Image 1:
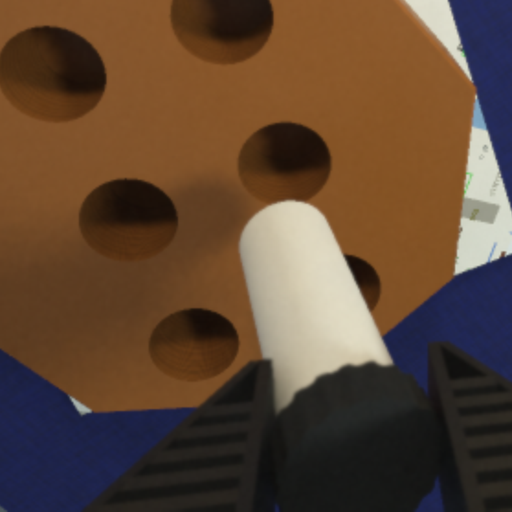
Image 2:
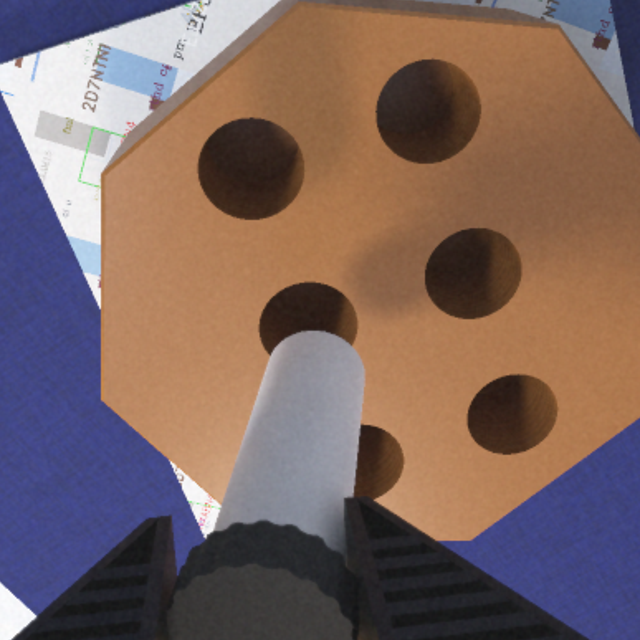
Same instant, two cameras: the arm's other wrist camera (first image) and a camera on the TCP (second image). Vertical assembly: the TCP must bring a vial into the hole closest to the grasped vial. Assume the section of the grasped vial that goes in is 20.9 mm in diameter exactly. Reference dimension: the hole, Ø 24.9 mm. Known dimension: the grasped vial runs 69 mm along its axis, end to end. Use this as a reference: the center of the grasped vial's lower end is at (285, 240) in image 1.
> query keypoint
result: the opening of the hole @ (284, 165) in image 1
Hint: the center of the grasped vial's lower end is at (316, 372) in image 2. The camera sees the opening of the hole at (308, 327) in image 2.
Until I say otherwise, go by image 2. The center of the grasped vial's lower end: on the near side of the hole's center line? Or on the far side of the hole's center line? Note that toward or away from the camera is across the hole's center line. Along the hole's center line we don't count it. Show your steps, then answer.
Image 2: tip at (316, 372), hole at (308, 327)
Image 1: tip at (285, 240), hole at (284, 165)
Let g be the gap along the axis, d the offset away from image 2's camera, and s the offset to the right in image 2
s ≈ 0.6 mm
In image 2 it looks 9.6 mm out along the axis: 0.46 g + 0.89 d = 9.6
In image 1 it looks 17.3 mm out along the axis: 0.42 g - 0.89 d + 0.14 s = 17.3
Solving: g = 30.5 mm, d = -5.0 mm
Final answer: Near side

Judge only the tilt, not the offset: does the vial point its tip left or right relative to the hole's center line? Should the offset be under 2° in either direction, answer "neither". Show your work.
Tip at (316, 372)
50 mm back along its center line: (280, 540)
If it were straight, that would be at (336, 539)
The difference has a component of 55.4 px left
At about 6.49 px/mm, that's 55.4 / 6.49 = 8.5 mm
Its tail end leans asin(8.5 / 50) = 10° that way, so its tip points right
Final answer: Right

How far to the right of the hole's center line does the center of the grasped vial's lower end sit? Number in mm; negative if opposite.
0.6
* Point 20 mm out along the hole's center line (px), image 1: (284, 200)
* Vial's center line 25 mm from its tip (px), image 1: (306, 301)
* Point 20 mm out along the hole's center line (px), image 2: (313, 368)
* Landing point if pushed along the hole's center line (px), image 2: (308, 309)
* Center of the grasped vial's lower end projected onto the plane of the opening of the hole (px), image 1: (285, 181)

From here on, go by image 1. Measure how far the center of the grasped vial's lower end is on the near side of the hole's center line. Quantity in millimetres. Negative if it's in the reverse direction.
-5.0

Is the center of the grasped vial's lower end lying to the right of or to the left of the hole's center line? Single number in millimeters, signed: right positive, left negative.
0.2
